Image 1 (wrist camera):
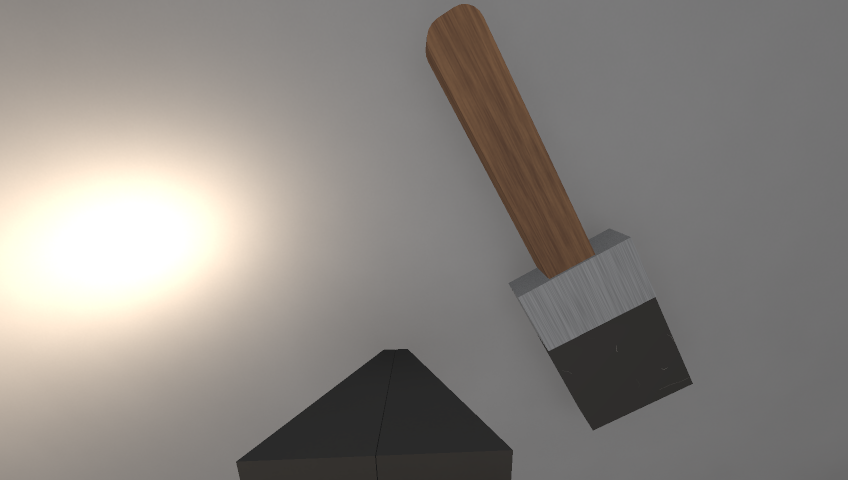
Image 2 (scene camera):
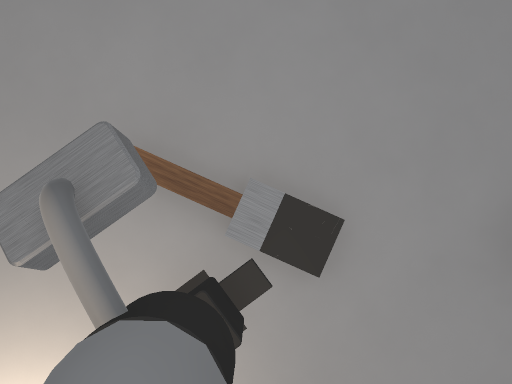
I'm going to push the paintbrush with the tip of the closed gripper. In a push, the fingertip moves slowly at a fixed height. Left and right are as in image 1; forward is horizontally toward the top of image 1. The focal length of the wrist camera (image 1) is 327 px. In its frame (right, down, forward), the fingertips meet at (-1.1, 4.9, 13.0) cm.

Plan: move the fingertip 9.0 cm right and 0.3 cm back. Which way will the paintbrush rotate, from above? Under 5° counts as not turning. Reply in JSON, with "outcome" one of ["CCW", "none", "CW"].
{"outcome": "CCW"}
